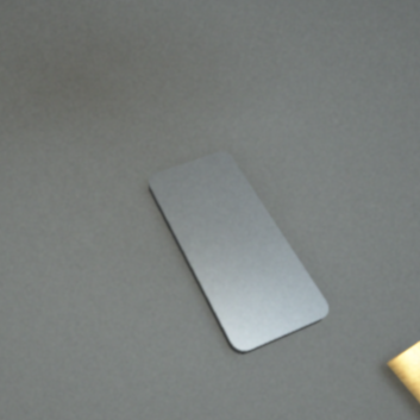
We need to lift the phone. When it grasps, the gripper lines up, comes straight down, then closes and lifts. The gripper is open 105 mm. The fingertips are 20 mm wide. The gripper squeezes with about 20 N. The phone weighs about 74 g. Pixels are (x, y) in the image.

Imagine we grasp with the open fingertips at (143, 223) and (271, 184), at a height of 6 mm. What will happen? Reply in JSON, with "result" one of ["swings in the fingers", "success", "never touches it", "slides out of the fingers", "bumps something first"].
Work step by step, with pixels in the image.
Way in: clear.
The fingers overlap it by 3 mm from their tips.
Width at the pads: 71 mm
Once gripped, the pads press on it head-on.
Weight: about 74 g
Center of mass: (230, 242), 34 mm horizontally from the middle of where it's gripped
The pads can hold that.
Answer: {"result": "success"}
